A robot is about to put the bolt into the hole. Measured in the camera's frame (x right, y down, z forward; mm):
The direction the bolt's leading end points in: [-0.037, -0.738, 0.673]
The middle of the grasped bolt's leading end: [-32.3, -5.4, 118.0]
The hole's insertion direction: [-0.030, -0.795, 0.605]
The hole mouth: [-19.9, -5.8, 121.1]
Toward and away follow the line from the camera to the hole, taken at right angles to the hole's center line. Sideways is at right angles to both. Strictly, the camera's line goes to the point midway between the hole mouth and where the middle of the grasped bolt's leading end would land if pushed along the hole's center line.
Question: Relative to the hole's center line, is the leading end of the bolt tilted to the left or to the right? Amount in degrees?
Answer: right, 0.8 degrees
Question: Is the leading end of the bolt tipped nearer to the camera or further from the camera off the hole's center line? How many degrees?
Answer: further, 5.0 degrees
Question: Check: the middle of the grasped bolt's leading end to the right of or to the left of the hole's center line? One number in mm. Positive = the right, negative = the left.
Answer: -12.6
